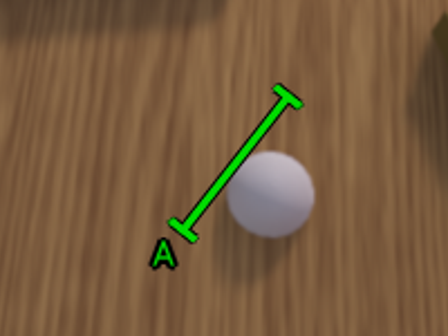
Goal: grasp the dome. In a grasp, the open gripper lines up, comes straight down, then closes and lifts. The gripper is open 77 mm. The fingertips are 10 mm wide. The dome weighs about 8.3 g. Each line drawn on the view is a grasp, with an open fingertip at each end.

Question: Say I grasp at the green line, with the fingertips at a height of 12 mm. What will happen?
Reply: The fingers miss it, and close on air.
